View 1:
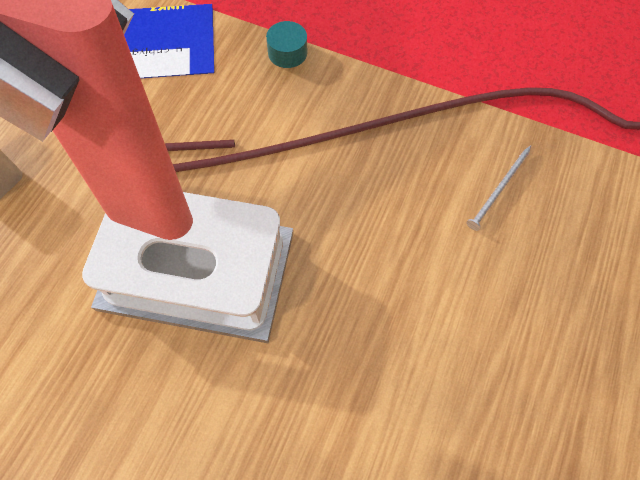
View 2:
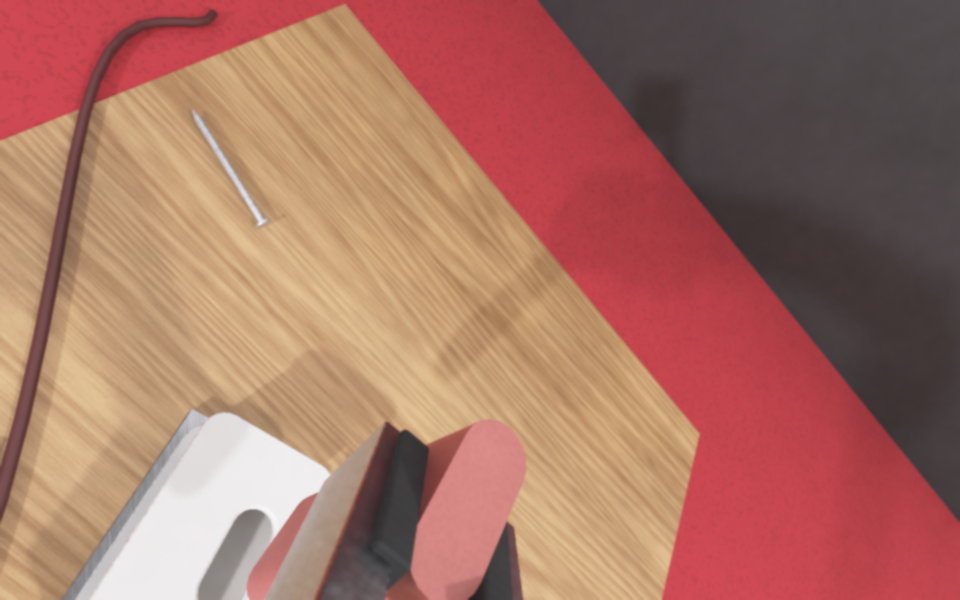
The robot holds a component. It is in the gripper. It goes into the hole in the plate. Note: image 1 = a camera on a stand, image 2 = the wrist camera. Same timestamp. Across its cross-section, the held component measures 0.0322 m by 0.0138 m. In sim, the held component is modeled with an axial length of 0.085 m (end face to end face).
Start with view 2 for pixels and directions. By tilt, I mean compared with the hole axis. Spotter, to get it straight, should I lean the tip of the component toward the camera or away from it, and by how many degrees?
Toward the camera, 5°

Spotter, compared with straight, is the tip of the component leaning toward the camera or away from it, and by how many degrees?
Away from the camera, 5°

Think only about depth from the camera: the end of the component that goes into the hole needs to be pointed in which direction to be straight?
Toward the camera

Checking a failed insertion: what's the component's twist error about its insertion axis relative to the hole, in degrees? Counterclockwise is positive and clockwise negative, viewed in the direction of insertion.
-10°

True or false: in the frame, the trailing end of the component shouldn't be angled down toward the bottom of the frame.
False

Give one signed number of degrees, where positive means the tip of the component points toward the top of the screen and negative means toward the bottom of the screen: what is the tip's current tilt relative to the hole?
-2
